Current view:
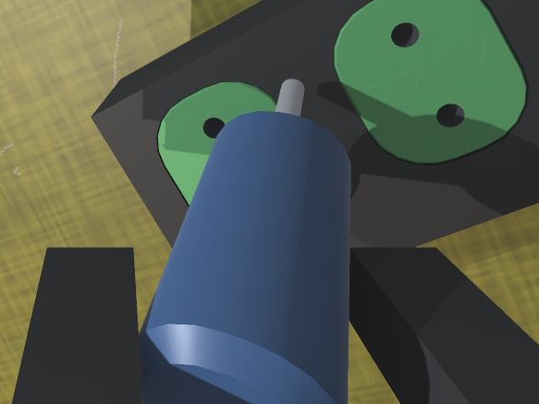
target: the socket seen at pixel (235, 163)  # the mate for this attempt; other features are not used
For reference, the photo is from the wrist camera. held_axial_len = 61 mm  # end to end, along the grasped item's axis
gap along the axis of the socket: 3.2 mm
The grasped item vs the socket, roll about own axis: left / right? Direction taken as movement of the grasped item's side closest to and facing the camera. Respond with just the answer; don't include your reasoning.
right
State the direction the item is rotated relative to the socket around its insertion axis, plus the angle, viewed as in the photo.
clockwise, 33.9°
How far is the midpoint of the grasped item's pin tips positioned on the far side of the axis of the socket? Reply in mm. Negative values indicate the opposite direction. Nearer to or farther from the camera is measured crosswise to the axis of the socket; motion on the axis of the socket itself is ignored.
-8.8
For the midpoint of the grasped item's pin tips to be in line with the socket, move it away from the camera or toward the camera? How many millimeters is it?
8.8 mm away
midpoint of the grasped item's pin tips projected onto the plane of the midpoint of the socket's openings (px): (286, 120)
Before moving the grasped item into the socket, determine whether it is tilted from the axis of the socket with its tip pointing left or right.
right
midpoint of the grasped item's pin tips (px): (288, 125)
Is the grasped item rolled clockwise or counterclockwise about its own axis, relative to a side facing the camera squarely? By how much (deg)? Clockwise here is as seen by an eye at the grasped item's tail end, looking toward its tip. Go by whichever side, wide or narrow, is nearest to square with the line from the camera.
2.8 deg counterclockwise
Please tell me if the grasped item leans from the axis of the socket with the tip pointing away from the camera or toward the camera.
toward
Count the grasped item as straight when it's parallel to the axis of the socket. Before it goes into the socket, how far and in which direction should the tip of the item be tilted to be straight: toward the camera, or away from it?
12.6° away from the camera
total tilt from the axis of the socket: 19.0 deg
